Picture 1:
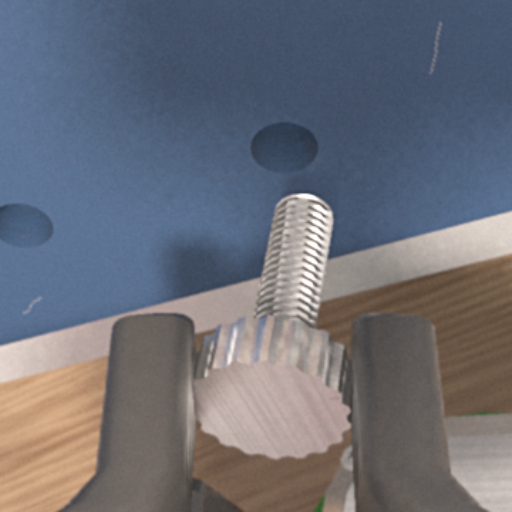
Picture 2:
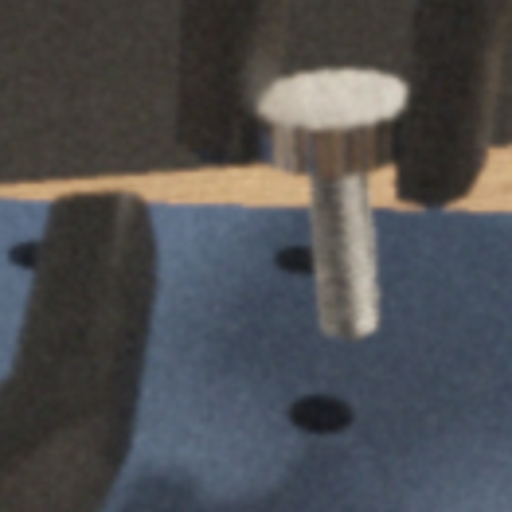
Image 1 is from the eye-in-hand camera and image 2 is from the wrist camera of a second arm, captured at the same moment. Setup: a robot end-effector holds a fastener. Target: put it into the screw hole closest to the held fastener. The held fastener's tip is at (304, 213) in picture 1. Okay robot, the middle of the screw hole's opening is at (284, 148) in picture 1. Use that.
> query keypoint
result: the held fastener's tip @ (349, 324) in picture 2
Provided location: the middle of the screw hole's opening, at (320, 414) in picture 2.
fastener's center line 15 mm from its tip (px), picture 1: (283, 330)
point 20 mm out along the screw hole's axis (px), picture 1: (285, 294)
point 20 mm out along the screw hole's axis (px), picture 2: (333, 247)
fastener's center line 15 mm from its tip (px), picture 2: (339, 189)
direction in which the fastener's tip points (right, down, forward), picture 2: [0.04, 0.87, 0.49]
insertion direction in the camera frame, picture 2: [-0.10, 0.85, 0.52]
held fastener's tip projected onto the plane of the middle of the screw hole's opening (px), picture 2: (342, 411)
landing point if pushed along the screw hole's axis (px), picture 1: (302, 138)
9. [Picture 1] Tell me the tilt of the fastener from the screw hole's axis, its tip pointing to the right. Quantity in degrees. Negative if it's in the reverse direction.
8.1
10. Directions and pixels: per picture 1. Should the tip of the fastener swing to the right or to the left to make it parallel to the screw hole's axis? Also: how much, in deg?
8.1 degrees left
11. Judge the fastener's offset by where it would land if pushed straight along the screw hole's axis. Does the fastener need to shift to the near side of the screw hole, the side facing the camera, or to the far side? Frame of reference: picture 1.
far
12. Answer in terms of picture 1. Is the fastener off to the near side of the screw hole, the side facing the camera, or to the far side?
near
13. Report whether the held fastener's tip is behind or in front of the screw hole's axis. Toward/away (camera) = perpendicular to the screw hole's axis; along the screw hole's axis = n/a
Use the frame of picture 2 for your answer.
behind
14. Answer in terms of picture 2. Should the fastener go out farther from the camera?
No
